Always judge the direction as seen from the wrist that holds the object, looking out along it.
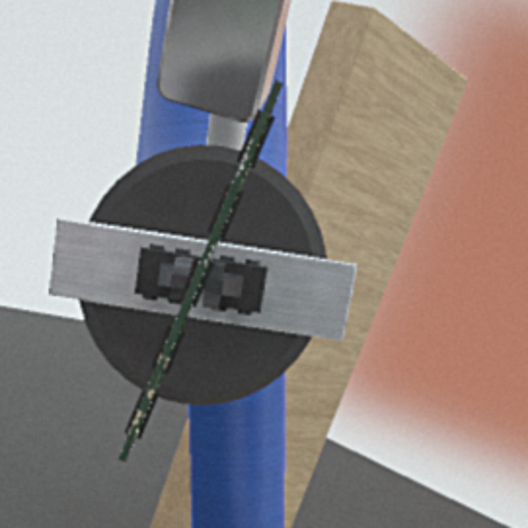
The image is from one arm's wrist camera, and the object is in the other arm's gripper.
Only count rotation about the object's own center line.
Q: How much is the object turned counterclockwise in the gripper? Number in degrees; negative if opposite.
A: +14
